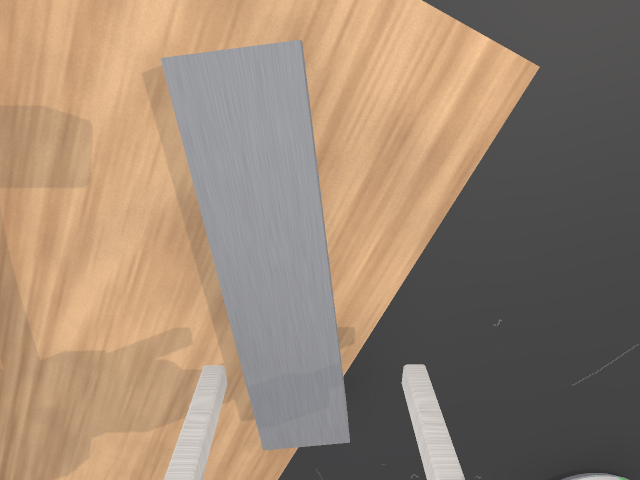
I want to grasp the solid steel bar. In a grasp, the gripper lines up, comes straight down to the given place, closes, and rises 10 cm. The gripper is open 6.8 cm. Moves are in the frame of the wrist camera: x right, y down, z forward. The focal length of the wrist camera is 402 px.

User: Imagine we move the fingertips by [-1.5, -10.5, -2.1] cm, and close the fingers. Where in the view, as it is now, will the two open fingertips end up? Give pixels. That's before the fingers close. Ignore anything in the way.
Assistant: [168, 80] and [371, 81]

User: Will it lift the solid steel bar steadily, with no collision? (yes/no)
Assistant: no

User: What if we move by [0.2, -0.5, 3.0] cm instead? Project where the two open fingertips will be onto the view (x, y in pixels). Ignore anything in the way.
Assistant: [246, 342] and [393, 342]

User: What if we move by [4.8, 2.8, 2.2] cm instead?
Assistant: [346, 421] and [498, 419]
